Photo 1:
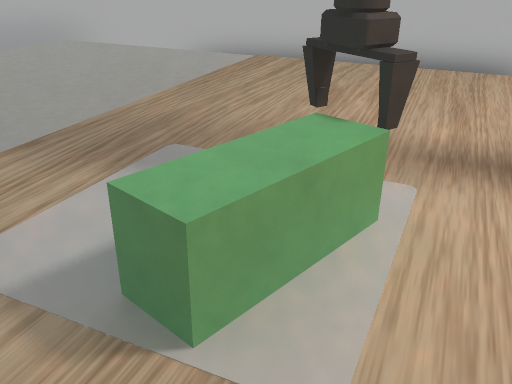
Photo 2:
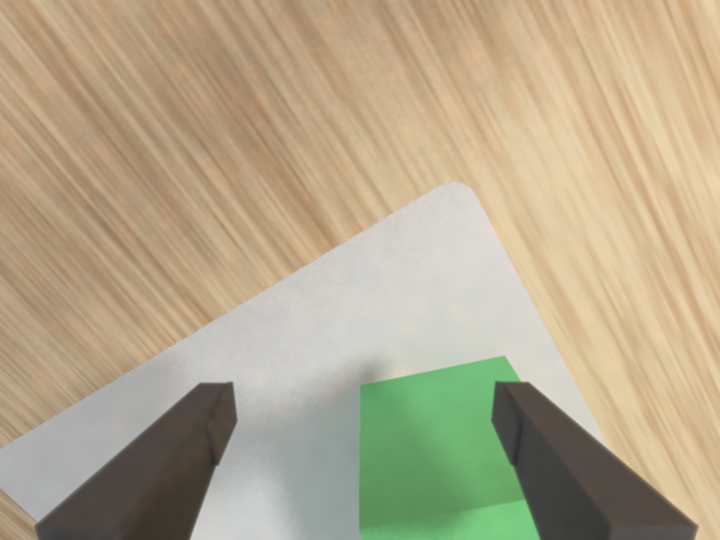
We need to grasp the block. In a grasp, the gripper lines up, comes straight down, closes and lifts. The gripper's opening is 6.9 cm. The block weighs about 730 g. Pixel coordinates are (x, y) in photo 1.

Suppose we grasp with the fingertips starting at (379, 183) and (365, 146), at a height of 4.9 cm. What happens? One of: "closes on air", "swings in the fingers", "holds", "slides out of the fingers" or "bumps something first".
slides out of the fingers
